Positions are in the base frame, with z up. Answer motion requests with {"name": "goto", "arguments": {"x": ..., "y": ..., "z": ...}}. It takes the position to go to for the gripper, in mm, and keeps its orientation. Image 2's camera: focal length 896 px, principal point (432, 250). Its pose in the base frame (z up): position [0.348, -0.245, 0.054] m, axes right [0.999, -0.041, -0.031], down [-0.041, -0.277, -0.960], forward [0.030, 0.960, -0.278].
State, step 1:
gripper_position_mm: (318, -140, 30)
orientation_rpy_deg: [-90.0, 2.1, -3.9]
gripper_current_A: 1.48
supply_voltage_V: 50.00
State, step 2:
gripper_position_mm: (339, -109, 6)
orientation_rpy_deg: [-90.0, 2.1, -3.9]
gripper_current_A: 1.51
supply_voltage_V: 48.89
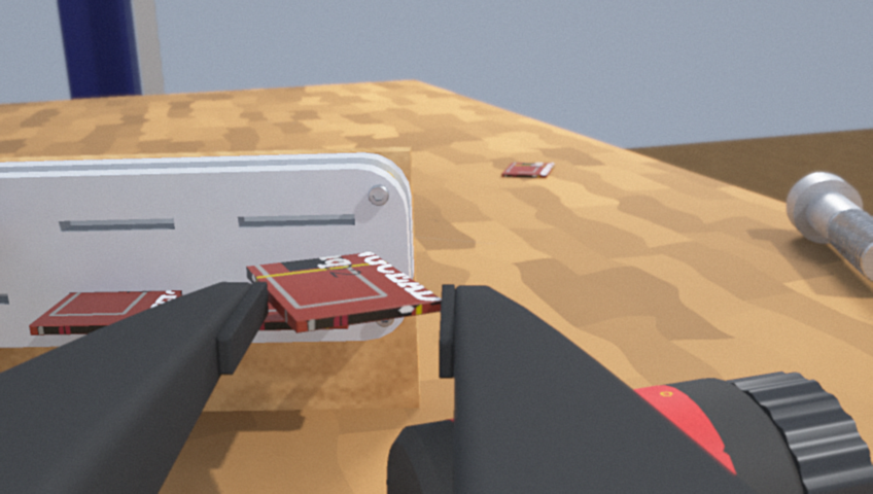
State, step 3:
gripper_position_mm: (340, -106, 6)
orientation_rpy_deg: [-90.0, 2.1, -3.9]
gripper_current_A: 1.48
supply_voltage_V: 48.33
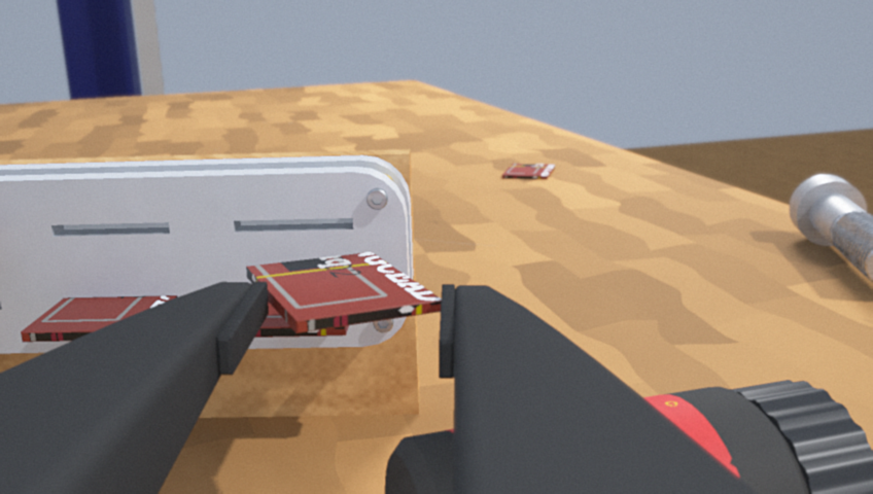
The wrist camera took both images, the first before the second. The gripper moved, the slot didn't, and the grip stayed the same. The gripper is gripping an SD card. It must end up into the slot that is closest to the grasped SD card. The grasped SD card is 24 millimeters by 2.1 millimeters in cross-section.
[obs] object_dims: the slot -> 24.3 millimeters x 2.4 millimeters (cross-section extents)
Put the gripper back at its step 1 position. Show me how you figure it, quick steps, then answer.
Now at (340, -106, 6)
Move by (-22, -34, 24)
x: 340 - 22 = 318
y: -106 - 34 = -140
z: 6 + 24 = 30
Final answer: {"name": "goto", "arguments": {"x": 318, "y": -140, "z": 30}}

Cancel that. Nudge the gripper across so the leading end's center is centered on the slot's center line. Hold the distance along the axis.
{"name": "goto", "arguments": {"x": 334, "y": -106, "z": 9}}

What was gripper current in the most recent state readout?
1.48 A
